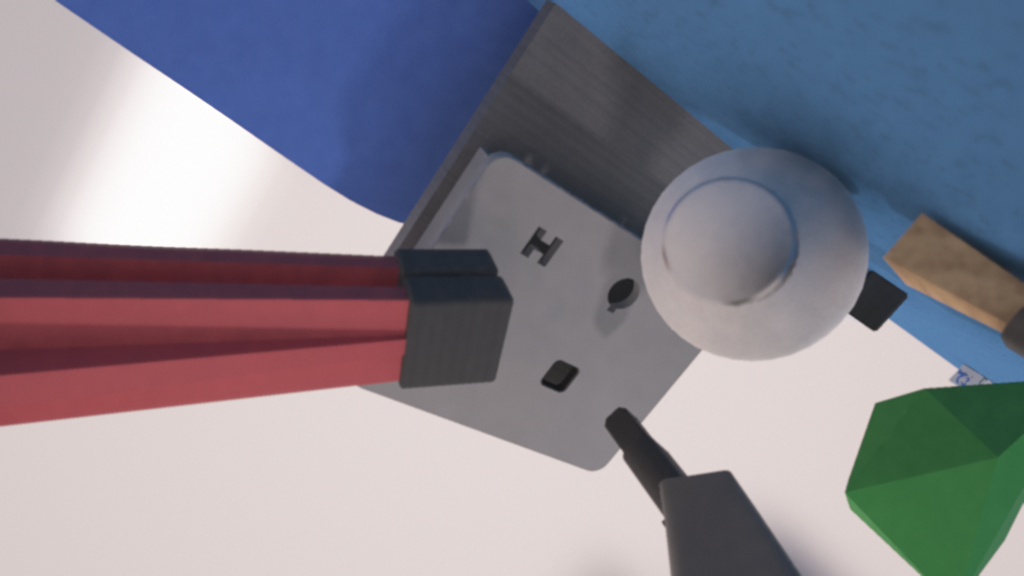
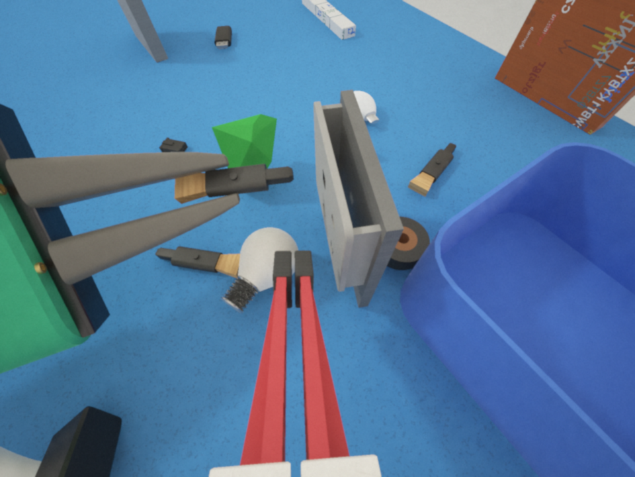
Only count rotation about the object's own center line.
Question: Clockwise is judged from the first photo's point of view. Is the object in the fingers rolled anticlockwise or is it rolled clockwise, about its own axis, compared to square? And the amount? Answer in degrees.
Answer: 29 degrees anticlockwise
